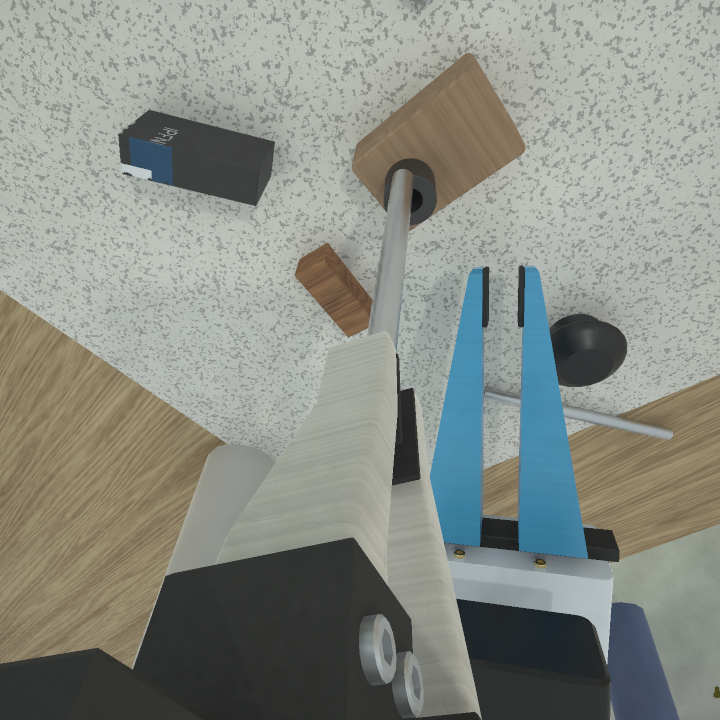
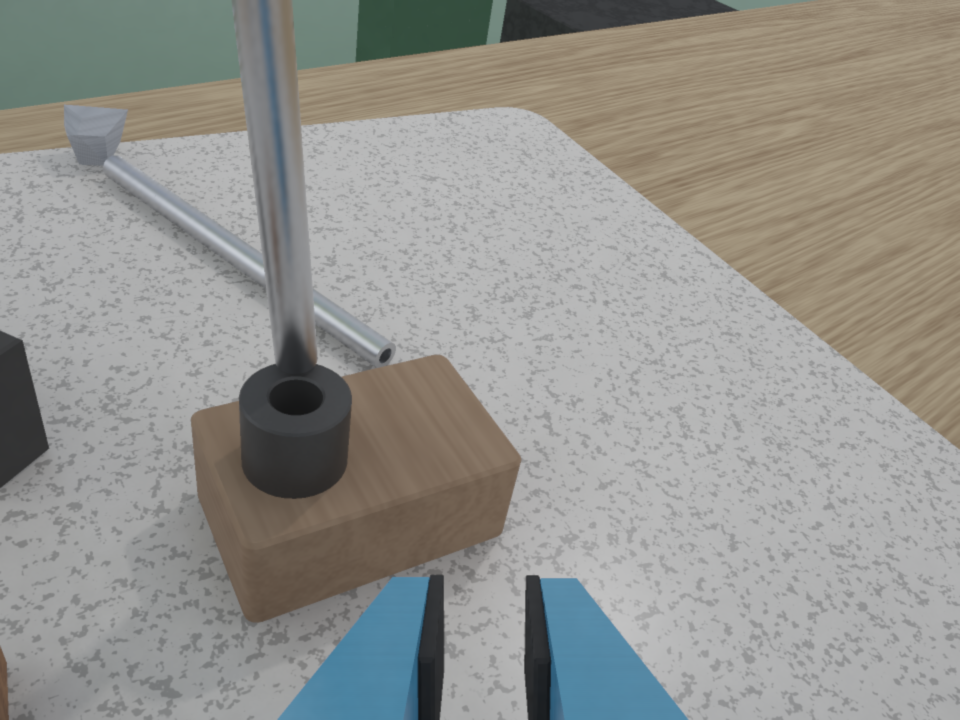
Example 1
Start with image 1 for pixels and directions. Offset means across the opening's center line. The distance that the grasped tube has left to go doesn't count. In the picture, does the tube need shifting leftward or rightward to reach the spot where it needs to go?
It needs shifting rightward.
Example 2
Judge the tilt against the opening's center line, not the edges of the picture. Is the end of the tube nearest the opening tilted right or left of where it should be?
right
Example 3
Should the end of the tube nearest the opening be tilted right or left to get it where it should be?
left
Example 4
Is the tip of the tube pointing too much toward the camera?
Yes
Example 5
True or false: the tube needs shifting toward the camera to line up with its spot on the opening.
False
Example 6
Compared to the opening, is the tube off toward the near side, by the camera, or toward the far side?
Toward the near side, 8.6 mm.
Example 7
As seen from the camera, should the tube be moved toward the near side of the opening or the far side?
far
